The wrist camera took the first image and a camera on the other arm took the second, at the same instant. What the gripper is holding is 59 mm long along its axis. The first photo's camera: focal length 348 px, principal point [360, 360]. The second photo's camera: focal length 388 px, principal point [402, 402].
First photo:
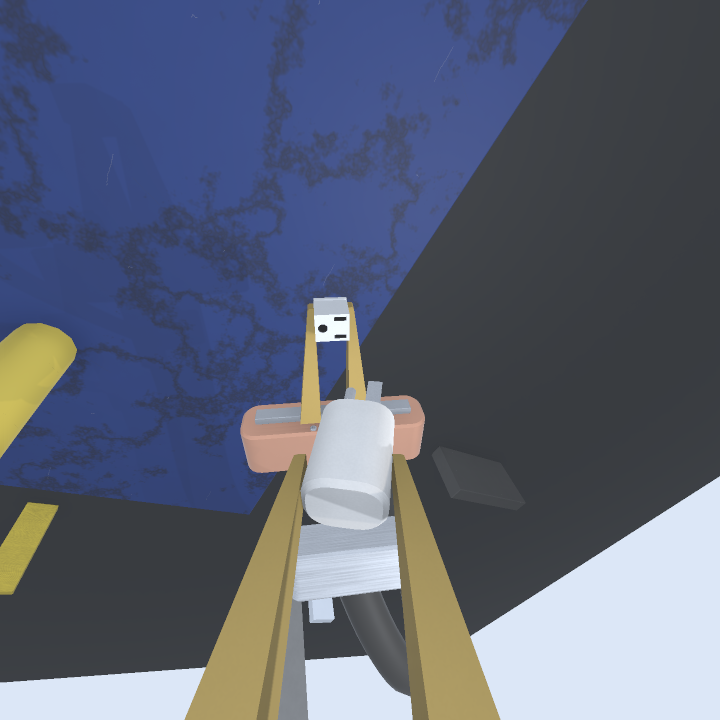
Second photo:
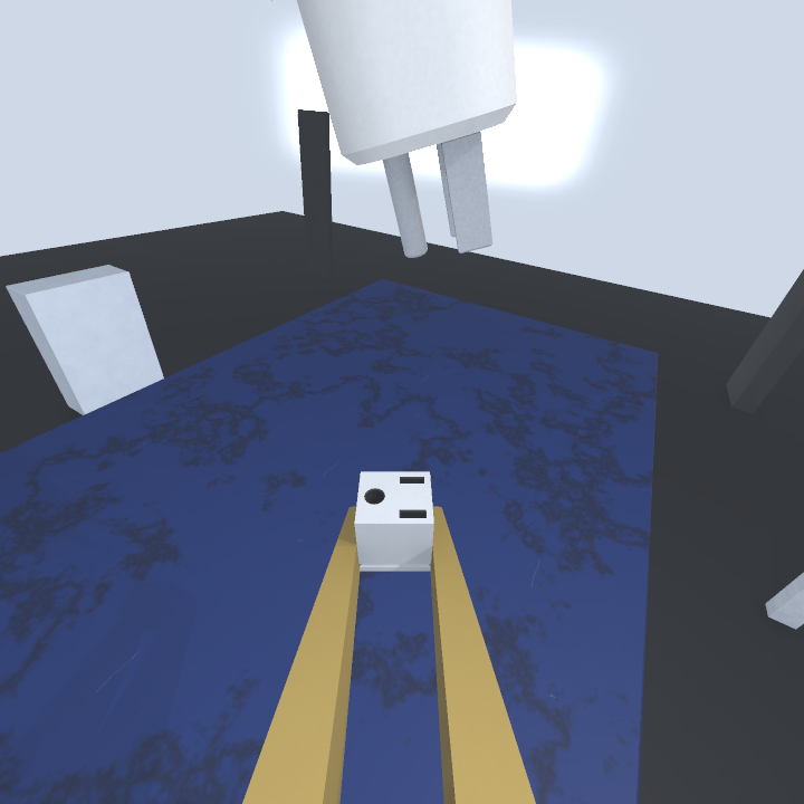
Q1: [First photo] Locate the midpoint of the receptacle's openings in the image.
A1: [332, 328]
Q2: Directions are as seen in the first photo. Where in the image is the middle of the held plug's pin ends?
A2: [363, 391]
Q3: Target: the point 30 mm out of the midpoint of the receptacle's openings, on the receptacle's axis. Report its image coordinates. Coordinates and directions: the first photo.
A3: [335, 356]
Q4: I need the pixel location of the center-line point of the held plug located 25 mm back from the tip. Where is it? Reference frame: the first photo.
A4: [356, 432]
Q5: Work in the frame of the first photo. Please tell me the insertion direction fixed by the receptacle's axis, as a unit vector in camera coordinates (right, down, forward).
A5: [-0.12, -0.59, 0.80]
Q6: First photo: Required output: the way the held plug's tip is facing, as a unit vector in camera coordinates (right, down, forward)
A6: [0.12, -0.59, 0.80]
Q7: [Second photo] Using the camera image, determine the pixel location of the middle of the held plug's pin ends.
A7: [445, 247]
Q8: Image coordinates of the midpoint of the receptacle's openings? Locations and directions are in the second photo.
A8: [394, 496]
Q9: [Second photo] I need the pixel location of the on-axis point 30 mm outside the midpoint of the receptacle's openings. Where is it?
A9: [393, 414]
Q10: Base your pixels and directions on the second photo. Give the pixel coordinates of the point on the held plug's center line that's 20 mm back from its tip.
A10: [424, 130]
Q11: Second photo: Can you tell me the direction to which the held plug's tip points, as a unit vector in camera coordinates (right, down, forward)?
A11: [0.24, 0.79, 0.57]
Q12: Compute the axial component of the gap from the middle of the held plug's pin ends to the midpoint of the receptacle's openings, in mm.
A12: 68
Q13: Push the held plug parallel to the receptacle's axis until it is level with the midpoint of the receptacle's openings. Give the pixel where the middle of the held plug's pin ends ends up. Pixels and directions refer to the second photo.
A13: [430, 480]
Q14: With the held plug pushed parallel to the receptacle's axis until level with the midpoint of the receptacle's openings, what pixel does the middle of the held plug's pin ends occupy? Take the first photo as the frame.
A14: [349, 318]
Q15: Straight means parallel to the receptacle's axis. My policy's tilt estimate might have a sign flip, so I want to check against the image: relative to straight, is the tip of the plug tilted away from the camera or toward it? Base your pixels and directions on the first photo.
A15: The tip is tilted away from the camera.
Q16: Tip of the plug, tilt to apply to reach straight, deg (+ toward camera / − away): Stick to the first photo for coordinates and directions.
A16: 2°
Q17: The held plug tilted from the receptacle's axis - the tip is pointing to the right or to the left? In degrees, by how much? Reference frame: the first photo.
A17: 14° right
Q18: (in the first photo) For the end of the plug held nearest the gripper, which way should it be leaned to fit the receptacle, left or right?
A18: right
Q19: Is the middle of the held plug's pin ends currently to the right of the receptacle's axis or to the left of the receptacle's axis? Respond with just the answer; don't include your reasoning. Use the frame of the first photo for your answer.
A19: right
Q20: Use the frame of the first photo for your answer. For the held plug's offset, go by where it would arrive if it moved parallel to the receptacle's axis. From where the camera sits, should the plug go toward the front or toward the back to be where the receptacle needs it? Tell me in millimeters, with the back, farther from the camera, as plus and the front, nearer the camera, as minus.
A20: +5 mm
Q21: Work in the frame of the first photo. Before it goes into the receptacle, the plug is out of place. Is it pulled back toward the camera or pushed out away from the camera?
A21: Pulled back
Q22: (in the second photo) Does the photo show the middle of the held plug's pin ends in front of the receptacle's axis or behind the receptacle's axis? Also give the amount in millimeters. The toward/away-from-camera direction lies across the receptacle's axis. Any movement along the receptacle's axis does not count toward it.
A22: 7 mm behind
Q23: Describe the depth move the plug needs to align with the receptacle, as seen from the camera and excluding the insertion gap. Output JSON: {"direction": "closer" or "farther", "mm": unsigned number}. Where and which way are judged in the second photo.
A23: {"direction": "closer", "mm": 7}
